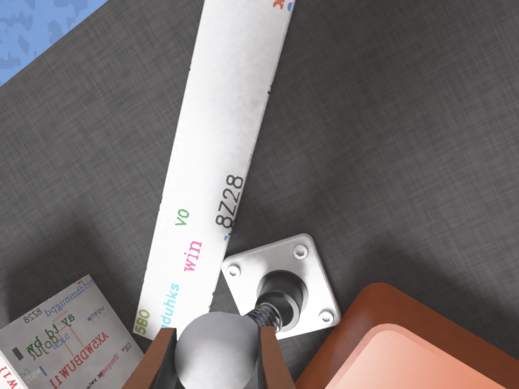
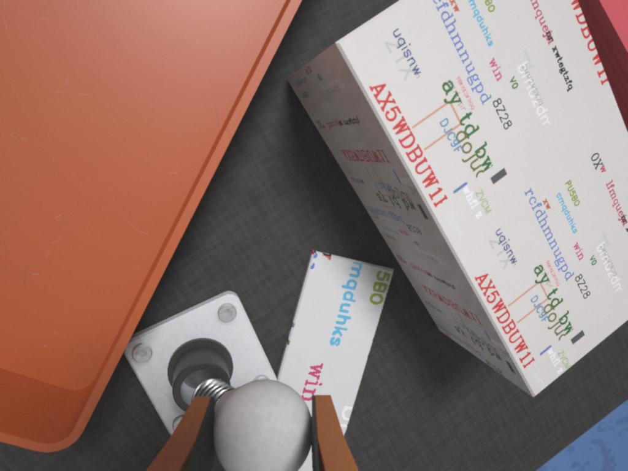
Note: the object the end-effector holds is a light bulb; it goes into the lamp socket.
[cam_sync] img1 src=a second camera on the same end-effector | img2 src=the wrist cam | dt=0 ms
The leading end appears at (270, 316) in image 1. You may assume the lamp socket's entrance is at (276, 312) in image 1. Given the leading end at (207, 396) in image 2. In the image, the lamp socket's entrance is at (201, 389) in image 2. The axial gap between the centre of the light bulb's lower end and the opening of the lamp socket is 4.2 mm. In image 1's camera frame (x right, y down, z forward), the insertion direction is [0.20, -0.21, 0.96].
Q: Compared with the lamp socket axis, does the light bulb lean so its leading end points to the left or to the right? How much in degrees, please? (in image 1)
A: Right, 28°
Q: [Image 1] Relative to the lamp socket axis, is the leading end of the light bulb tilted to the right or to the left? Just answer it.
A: Right
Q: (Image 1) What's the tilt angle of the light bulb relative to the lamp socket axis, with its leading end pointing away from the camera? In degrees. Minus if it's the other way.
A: -11
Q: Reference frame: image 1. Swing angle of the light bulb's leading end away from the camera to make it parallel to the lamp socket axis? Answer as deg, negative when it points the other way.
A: 11
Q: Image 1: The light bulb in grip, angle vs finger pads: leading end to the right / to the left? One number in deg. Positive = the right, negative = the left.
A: 43
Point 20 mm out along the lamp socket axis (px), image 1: (267, 343)
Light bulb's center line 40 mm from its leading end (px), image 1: (183, 376)
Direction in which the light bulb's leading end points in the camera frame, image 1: [0.66, -0.20, 0.72]
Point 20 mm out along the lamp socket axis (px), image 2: (203, 425)
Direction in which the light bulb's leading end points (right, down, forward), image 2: [-0.71, -0.09, 0.70]
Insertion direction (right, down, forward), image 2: [-0.26, -0.18, 0.95]
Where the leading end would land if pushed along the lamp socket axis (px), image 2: (207, 389)
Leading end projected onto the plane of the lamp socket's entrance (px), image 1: (272, 311)
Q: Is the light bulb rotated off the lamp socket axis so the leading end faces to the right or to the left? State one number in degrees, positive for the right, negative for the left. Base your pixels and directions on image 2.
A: -30
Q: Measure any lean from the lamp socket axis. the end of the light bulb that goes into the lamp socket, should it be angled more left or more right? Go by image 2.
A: right
